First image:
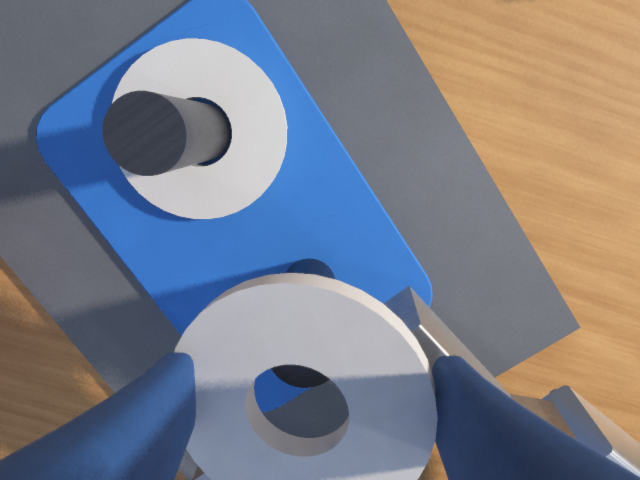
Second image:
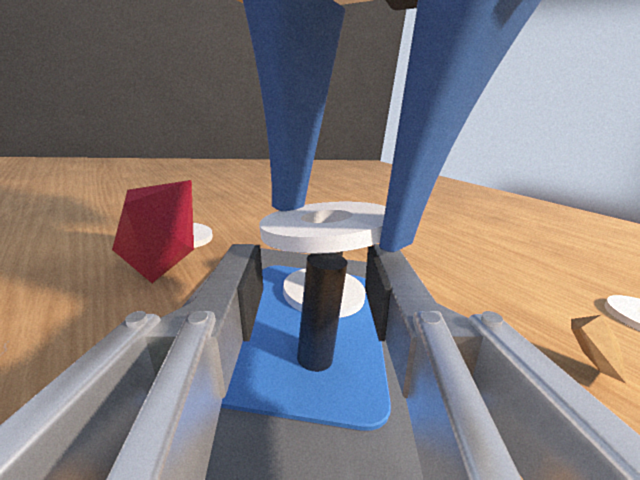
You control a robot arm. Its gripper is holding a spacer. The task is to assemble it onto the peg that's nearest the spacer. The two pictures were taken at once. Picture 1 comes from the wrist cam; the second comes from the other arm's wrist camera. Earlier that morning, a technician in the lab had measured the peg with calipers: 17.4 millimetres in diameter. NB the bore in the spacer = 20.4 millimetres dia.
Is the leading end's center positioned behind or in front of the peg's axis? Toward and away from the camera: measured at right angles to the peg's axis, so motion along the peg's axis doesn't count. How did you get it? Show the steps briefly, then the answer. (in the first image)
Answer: The first image: leading end at [302, 395], peg at [304, 353]
The second image: leading end at [327, 229], peg at [327, 260]
Let g be the gap along the axis, d the offset away from the first image's camera, and s the offset to the right in the first image
s ≈ 0.1 mm
In the first image it looks 8.2 mm out along the axis: 0.43 g + 0.9 d = 8.2
In the second image it looks 12.0 mm out along the axis: 0.91 g - 0.33 d - 0.26 s = 12.0
Solving: g = 14.1 mm, d = 2.4 mm
So: Behind
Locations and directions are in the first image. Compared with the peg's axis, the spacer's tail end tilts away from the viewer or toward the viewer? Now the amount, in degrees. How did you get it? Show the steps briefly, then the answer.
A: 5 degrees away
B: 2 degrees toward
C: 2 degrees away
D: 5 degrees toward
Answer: Leading end at [302, 395]
10 mm back along its center line: [291, 426]
If it were straight, that would be at [300, 423]
The difference has a component of 3.8 px away from the viewer
At about 4.89 px/mm, that's 3.8 / 4.89 = 0.8 mm
Its tail end leans asin(0.8 / 10) = 5° that way, so its leading end points toward the viewer
So: A
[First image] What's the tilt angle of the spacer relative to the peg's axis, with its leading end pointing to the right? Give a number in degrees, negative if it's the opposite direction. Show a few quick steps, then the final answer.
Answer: Leading end at [302, 395]
10 mm back along its center line: [291, 426]
If it were straight, that would be at [300, 423]
The difference has a component of 9.4 px to the left
At about 5.47 px/mm, that's 9.4 / 5.47 = 1.7 mm
Its tail end leans asin(1.7 / 10) = 10° that way, so its leading end points to the right
So: 10
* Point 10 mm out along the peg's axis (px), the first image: [303, 374]
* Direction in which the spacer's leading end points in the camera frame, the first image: [0.18, -0.28, 0.94]
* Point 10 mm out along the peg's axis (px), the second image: [329, 238]
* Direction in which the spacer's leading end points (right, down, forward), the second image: [0.08, 0.95, 0.31]
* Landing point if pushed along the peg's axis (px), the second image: [323, 261]
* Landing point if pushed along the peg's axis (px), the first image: [304, 362]
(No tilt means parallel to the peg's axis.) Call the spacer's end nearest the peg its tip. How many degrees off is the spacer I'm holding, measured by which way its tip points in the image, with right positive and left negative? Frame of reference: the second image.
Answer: 11°
